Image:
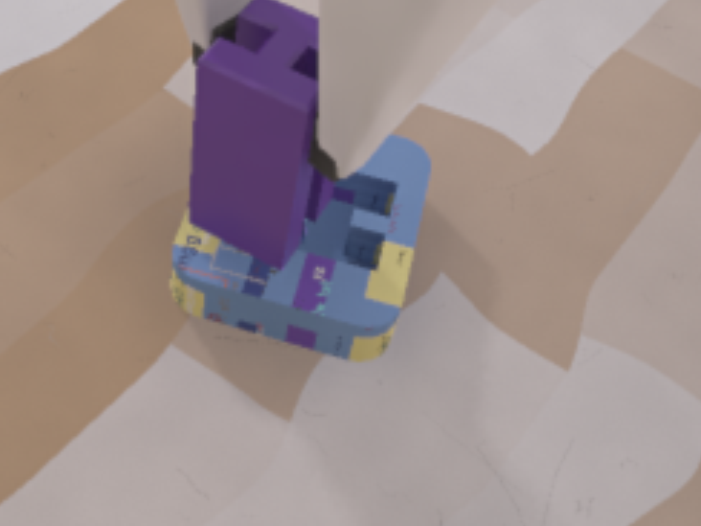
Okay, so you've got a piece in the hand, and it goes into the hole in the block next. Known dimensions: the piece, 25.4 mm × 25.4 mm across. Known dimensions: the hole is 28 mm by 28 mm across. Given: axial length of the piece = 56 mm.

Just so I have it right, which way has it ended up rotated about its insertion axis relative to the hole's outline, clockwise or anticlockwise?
Clockwise
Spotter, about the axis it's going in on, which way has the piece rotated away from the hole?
Clockwise
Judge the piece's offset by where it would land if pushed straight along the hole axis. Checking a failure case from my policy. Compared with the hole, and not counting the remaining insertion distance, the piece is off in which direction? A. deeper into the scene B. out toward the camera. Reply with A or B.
B
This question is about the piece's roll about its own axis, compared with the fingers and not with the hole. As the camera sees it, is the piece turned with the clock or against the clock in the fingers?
against
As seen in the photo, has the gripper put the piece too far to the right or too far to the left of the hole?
It has put it too far to the left.
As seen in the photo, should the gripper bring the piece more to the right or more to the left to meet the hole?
It should bring it more to the right.
